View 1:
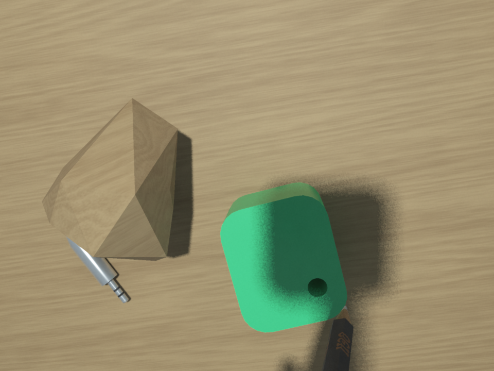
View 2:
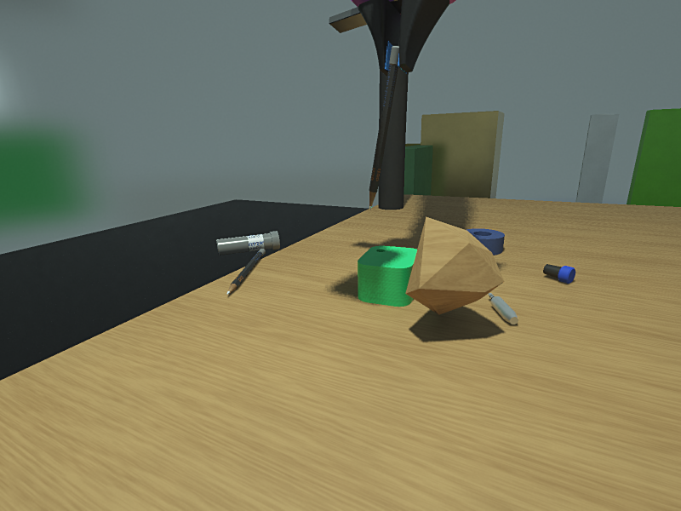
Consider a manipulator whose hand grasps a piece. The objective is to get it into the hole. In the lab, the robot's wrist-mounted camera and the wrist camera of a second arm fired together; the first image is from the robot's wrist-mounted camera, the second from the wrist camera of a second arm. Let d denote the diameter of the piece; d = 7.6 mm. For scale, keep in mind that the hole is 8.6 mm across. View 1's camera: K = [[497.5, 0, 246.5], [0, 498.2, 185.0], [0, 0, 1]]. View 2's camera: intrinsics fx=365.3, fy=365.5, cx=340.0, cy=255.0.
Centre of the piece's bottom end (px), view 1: (345, 306)
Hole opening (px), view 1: (317, 287)
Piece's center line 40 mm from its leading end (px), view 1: (336, 363)
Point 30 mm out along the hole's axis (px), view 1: (323, 317)
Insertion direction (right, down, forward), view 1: [0.07, -0.17, 0.98]
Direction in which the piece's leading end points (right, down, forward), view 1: [0.25, -0.17, 0.95]
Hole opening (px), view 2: (380, 250)
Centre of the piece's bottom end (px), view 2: (369, 210)
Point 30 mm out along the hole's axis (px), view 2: (381, 218)
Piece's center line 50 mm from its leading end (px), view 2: (379, 153)
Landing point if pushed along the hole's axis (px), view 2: (370, 251)
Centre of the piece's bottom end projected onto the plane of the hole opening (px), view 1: (333, 270)
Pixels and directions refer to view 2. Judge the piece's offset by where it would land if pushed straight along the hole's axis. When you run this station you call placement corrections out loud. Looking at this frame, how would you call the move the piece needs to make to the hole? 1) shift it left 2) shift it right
2
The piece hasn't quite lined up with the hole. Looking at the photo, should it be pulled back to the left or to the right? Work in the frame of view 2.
It should be pulled back to the right.
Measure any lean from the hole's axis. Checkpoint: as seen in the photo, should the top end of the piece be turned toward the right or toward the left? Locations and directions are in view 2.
left
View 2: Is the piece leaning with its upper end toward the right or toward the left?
Its upper end is leaning toward the right.
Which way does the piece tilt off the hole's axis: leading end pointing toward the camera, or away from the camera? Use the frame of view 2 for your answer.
Away
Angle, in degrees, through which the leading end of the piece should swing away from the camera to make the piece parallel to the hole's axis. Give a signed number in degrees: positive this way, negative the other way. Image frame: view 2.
-6
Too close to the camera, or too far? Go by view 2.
Too close.
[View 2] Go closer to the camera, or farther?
Farther.
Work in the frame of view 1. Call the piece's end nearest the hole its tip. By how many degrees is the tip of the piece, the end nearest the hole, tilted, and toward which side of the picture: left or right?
11° to the right
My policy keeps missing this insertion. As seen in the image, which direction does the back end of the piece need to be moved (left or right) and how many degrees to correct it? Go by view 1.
Right, 11 degrees
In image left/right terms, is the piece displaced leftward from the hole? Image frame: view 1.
No
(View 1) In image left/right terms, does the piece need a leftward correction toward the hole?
Yes
